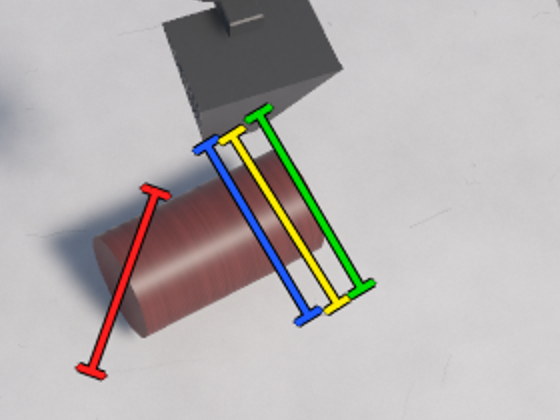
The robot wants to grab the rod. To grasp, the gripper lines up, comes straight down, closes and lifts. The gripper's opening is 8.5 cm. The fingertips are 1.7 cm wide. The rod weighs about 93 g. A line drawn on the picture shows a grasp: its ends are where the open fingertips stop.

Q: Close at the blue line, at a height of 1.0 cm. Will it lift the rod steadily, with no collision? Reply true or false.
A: true
